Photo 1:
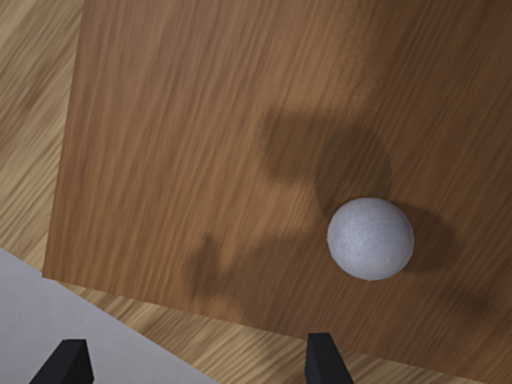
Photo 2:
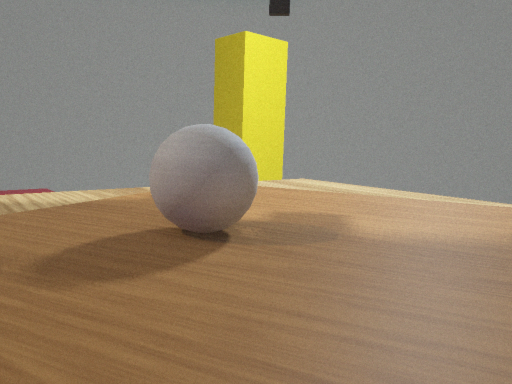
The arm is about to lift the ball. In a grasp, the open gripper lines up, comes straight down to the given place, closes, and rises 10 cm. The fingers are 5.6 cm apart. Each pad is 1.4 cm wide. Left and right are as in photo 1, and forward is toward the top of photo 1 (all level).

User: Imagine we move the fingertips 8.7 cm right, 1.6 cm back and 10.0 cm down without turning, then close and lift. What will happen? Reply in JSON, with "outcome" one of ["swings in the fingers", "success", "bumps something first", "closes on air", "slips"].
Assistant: {"outcome": "success"}

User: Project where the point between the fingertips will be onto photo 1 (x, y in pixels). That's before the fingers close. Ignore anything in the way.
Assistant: (373, 228)

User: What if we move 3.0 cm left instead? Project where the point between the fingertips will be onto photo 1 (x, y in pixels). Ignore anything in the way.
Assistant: (82, 361)

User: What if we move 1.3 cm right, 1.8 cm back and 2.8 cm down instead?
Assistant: (248, 329)

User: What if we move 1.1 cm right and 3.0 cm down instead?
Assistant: (239, 284)
